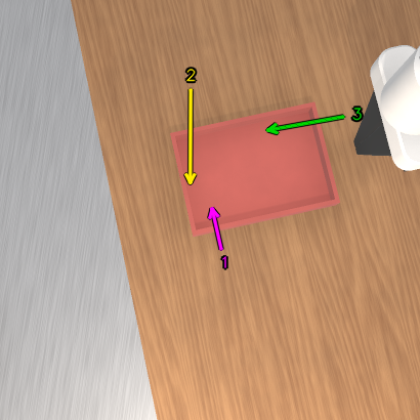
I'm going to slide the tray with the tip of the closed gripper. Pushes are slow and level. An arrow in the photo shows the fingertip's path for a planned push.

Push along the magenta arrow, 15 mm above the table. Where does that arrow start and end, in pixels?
From [221, 248] to [212, 208]

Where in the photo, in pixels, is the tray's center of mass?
[253, 170]

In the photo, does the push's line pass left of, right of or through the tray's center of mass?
Left of it

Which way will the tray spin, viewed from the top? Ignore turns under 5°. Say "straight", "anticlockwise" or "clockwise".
clockwise
